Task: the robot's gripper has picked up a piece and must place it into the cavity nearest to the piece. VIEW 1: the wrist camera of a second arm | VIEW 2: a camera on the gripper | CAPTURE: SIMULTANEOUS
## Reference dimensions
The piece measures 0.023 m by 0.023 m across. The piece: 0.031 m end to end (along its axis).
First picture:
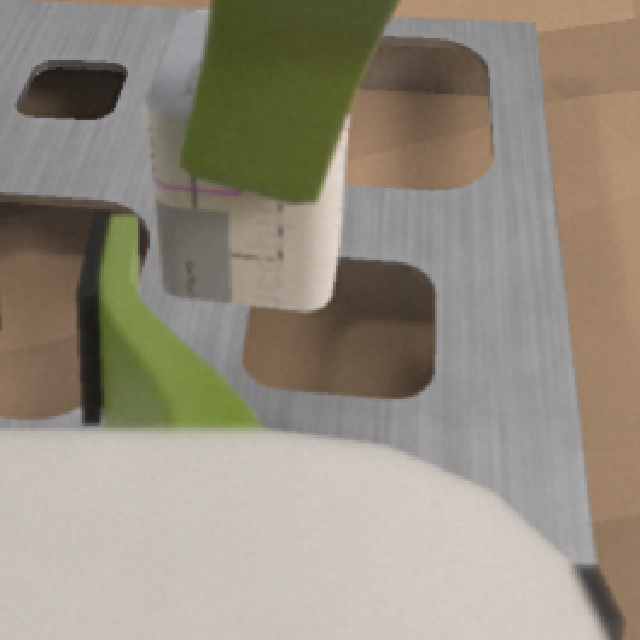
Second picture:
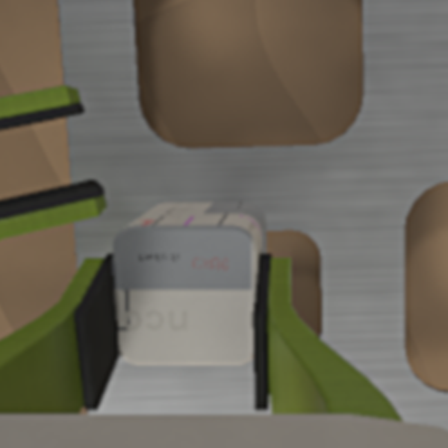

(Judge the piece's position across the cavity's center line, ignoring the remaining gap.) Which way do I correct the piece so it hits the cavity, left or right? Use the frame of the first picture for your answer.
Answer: right

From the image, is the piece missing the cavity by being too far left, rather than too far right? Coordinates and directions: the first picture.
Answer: Yes

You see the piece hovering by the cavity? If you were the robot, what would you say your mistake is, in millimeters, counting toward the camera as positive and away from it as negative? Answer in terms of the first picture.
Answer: +7 mm

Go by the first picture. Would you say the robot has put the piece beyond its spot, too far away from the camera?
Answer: No

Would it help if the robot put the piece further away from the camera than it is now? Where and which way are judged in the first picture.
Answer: Yes
